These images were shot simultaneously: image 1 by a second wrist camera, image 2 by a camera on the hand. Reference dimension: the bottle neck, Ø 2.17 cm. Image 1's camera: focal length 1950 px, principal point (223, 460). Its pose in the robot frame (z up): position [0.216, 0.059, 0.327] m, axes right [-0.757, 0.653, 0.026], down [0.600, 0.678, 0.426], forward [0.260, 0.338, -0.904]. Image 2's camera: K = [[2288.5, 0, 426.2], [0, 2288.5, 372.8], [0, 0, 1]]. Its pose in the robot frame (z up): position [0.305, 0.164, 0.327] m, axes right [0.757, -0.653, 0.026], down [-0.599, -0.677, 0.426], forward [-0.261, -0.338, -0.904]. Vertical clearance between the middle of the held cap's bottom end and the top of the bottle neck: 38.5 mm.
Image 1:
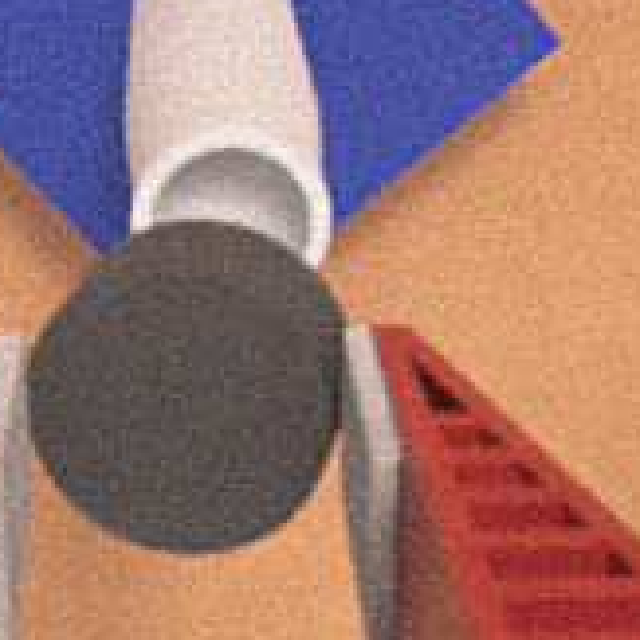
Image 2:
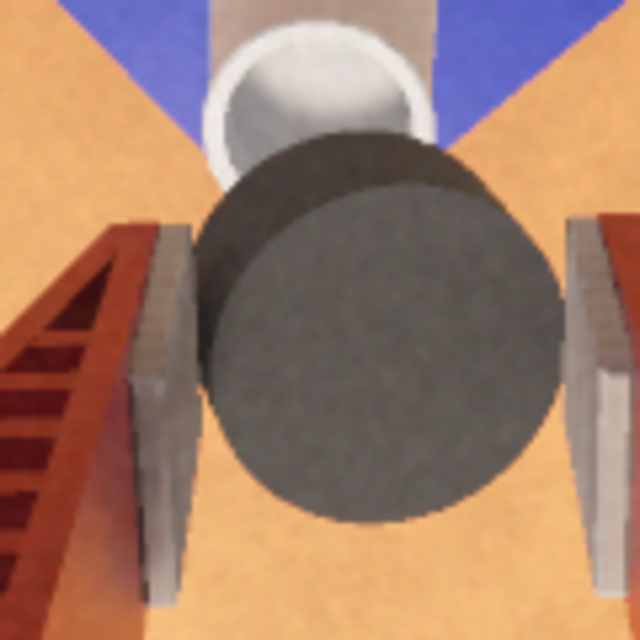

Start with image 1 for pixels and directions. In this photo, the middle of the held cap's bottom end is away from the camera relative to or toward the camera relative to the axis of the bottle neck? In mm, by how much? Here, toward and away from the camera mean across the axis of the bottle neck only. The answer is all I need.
0 mm
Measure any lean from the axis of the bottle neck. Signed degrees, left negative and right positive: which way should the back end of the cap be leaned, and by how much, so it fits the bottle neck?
+13.9°
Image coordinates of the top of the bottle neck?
(231, 225)
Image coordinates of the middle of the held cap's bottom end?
(209, 358)
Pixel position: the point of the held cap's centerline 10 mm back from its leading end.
(183, 402)
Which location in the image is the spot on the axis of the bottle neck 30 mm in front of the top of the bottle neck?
(240, 324)
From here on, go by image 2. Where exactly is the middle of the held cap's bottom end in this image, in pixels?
(351, 294)
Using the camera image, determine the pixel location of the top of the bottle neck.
(318, 131)
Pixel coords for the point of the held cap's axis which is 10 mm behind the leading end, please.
(382, 344)
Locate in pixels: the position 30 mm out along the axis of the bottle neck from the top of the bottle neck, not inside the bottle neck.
(312, 253)
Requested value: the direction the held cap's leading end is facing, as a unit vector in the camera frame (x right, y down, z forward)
[-0.27, -0.40, 0.88]
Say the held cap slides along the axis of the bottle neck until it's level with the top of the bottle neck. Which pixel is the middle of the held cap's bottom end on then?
(352, 131)
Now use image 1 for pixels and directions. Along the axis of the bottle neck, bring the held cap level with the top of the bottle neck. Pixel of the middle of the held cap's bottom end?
(202, 225)
